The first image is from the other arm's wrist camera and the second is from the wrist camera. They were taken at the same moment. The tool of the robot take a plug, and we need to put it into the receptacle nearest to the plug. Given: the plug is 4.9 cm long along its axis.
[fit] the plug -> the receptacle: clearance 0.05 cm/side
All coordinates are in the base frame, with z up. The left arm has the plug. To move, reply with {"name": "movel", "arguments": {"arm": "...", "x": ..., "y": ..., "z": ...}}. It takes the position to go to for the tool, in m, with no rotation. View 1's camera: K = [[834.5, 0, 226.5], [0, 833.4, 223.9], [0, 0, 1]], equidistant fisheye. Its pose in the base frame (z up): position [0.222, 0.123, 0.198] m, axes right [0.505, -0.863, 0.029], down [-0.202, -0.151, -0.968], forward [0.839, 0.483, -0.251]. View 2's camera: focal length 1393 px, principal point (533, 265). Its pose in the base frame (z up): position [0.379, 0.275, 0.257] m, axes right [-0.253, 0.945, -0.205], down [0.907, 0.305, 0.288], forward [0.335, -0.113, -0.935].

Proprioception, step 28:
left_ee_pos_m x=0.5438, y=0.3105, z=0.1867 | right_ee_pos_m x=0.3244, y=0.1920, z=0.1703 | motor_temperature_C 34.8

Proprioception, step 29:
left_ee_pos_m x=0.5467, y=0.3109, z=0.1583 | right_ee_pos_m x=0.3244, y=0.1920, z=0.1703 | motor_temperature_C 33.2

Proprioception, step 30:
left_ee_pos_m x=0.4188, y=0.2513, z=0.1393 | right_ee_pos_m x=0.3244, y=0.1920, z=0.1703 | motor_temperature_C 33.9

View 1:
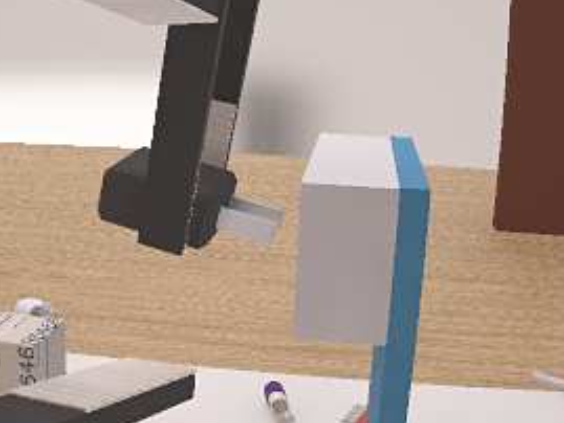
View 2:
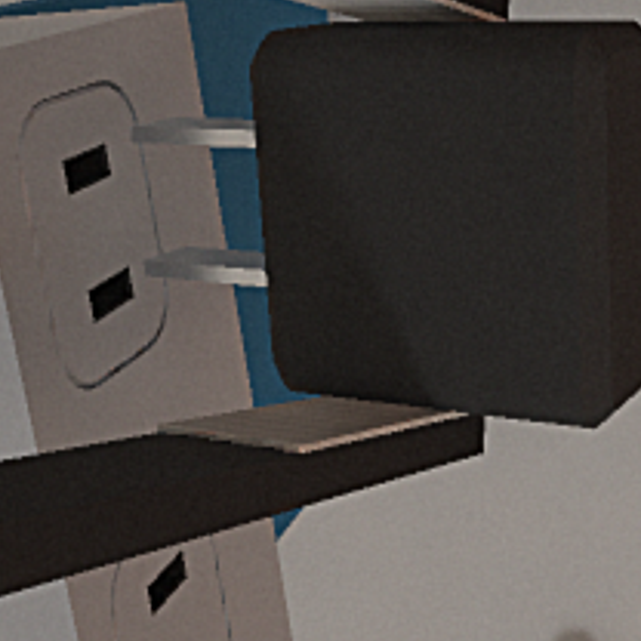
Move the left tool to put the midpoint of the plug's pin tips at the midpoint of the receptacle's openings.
{"name": "movel", "arguments": {"arm": "left", "x": 0.4245, "y": 0.2460, "z": 0.1388}}
